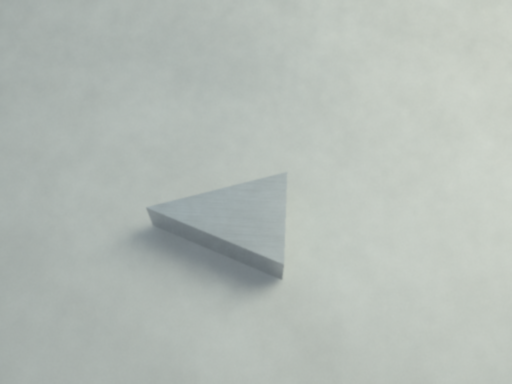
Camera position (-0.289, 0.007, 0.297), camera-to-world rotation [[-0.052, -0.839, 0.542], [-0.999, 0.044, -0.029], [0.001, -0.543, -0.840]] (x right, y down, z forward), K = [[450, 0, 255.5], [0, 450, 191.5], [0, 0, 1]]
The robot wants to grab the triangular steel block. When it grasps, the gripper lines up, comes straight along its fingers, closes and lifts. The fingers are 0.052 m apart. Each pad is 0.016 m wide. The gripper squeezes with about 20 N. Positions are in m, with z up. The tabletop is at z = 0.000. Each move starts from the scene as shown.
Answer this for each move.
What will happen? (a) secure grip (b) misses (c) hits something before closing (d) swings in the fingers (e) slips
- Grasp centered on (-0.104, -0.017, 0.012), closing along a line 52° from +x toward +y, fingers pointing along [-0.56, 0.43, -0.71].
e
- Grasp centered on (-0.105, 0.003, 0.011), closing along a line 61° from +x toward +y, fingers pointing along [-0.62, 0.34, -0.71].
c
